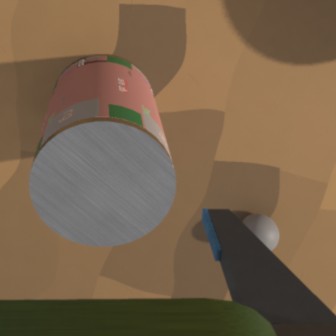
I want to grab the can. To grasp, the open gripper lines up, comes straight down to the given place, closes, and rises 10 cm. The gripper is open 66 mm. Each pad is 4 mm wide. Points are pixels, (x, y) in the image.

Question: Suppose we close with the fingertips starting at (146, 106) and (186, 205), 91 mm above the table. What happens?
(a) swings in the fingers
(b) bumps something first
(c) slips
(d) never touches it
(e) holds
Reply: c
